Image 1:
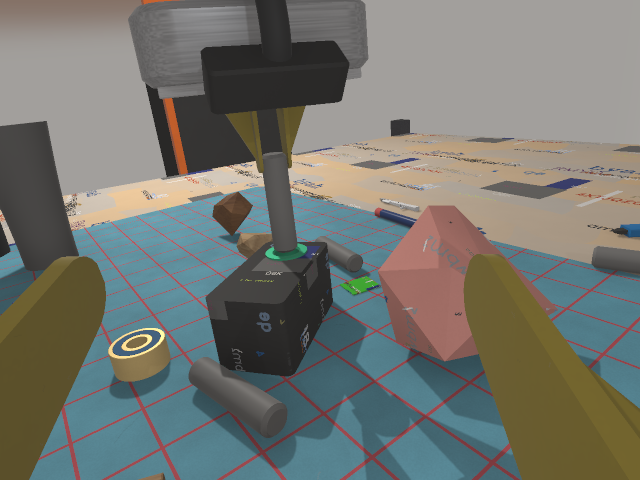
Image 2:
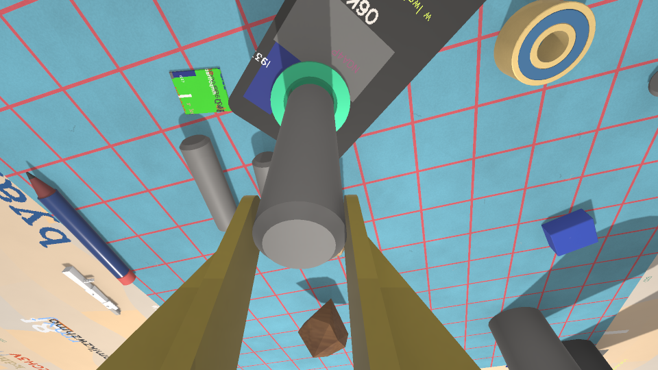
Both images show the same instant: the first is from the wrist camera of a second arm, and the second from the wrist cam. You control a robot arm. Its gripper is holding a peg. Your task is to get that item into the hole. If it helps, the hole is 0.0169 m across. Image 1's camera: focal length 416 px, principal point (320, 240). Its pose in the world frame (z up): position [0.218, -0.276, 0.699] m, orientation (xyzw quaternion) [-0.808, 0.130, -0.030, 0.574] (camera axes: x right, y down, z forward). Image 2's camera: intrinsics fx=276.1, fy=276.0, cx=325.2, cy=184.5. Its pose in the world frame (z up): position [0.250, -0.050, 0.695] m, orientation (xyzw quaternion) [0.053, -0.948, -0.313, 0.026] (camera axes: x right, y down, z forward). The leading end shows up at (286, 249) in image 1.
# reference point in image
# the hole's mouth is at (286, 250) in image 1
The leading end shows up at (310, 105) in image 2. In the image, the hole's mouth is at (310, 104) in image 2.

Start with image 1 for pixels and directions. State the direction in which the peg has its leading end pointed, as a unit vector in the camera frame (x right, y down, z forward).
[0.10, 0.94, 0.34]
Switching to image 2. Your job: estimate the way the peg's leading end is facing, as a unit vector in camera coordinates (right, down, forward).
[-0.02, -0.60, 0.80]
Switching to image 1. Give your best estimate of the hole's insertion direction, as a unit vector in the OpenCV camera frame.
[0.10, 0.94, 0.34]
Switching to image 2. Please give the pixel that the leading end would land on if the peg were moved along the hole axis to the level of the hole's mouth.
(310, 104)
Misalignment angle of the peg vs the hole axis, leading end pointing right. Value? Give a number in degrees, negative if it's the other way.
0
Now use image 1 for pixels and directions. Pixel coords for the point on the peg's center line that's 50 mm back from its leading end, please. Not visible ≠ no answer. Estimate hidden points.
(275, 176)
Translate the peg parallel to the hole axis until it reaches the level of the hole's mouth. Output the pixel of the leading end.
(286, 250)
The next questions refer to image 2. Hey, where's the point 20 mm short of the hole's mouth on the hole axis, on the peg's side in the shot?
(308, 128)
